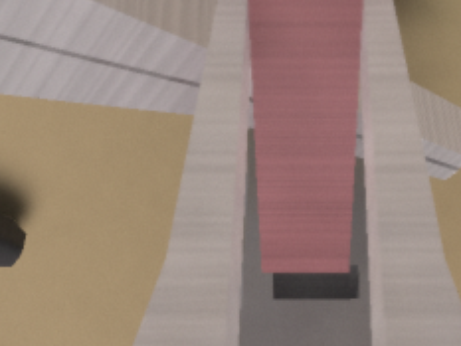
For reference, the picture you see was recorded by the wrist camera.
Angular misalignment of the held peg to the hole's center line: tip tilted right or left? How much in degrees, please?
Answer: 0°
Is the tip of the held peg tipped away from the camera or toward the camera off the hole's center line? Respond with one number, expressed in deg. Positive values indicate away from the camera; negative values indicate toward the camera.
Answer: 0
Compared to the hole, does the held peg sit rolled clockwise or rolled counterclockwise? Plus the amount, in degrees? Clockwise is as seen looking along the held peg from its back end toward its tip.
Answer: 0°
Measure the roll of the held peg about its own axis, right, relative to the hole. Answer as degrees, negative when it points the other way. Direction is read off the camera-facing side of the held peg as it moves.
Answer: 0
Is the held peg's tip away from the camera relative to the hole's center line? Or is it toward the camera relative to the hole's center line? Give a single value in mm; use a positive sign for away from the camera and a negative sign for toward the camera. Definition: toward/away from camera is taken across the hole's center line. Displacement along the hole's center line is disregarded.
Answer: -2.0
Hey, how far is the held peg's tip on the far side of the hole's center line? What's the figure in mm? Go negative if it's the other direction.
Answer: -2.0
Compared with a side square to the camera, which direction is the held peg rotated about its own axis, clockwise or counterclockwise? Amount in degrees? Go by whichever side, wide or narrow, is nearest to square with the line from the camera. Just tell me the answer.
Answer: 0°
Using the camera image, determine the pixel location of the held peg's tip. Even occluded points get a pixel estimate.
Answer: (305, 259)
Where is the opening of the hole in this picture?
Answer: (316, 282)
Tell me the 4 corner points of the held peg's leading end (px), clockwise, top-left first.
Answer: (266, 245), (344, 245), (345, 272), (265, 272)
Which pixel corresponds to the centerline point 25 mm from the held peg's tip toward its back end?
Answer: (305, 177)
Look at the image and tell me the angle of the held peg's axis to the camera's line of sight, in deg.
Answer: 35
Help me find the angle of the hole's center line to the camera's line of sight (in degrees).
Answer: 34
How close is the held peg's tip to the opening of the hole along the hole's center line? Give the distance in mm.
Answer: 11.0 mm
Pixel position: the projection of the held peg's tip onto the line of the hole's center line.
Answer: (316, 250)
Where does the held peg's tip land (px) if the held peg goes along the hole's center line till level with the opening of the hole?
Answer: (305, 290)
